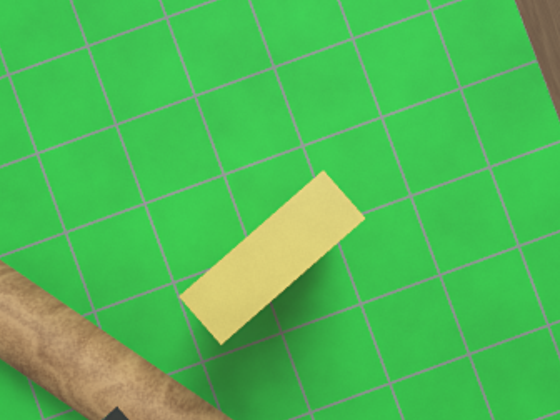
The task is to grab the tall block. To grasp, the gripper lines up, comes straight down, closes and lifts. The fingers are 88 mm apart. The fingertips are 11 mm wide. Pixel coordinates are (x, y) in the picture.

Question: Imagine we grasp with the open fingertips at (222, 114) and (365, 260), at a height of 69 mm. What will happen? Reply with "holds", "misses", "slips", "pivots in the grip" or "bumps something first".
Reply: holds
